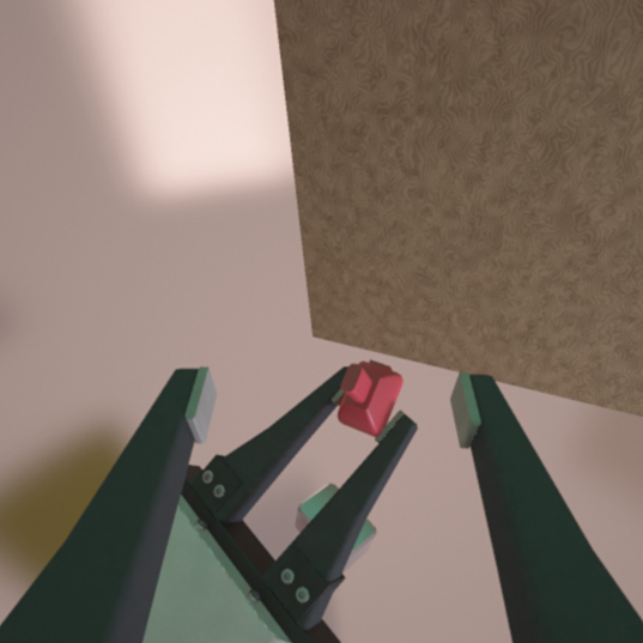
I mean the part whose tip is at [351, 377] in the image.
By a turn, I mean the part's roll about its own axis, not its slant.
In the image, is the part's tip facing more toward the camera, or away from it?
toward
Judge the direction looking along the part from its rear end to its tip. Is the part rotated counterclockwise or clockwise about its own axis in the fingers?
clockwise
